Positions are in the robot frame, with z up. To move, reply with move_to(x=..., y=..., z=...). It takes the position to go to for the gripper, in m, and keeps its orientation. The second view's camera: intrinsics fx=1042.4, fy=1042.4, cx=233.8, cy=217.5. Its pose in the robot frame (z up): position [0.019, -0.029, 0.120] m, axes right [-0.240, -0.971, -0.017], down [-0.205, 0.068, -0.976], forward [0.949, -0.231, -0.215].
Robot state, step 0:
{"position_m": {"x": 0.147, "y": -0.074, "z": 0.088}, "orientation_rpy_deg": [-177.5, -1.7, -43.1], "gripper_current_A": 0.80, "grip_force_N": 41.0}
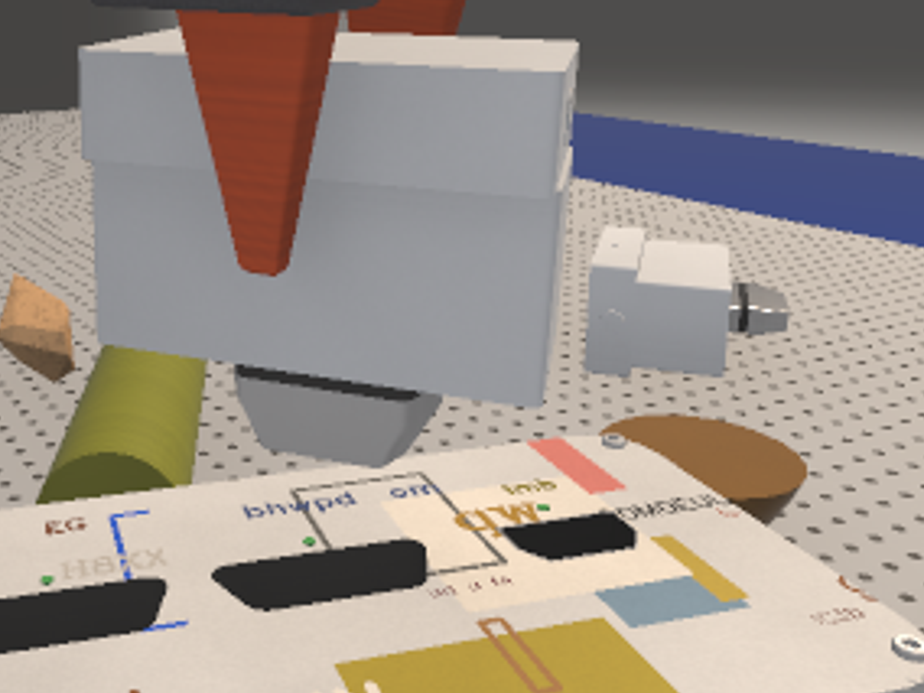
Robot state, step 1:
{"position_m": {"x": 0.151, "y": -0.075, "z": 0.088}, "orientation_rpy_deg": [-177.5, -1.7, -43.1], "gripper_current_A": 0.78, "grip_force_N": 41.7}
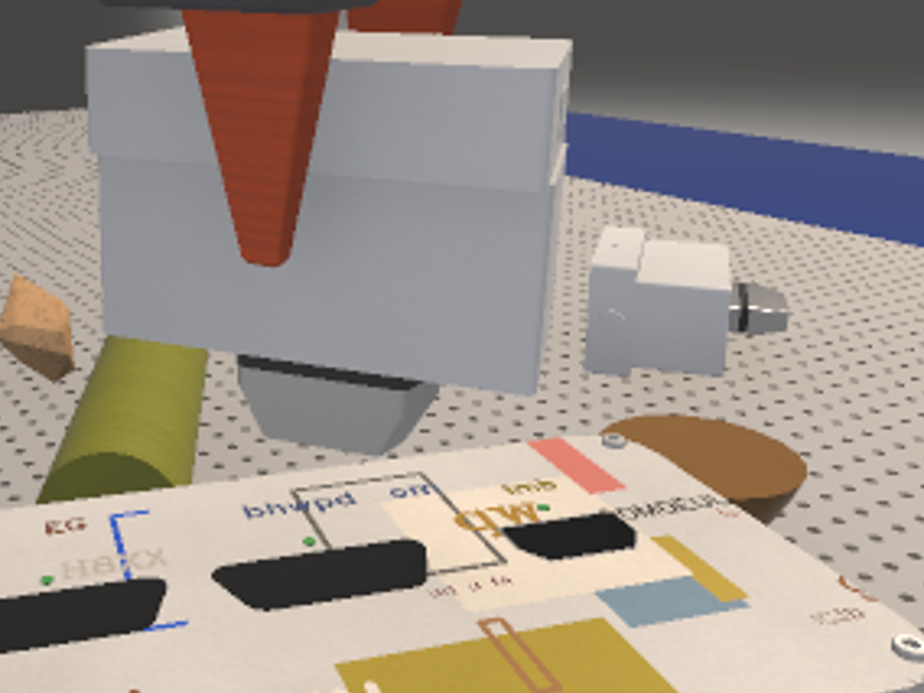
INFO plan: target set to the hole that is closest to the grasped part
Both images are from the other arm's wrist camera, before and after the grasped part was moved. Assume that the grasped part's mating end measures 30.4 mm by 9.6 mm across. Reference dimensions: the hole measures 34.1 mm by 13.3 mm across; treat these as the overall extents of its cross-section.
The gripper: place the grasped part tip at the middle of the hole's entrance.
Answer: move_to(x=0.151, y=-0.075, z=0.066)
